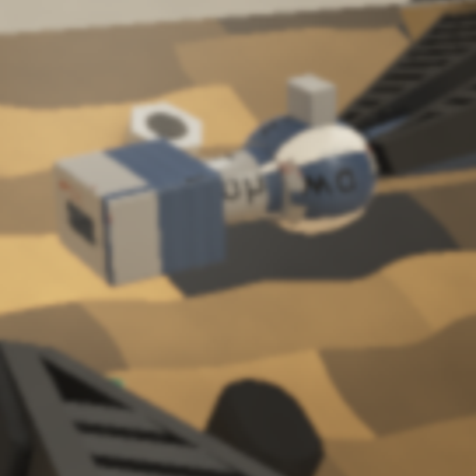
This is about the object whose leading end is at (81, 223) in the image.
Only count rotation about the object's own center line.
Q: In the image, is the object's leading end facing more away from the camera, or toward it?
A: Toward
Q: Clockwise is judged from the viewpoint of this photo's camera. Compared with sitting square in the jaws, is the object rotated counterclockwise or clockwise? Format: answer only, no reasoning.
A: Clockwise
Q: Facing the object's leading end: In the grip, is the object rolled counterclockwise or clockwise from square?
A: Clockwise
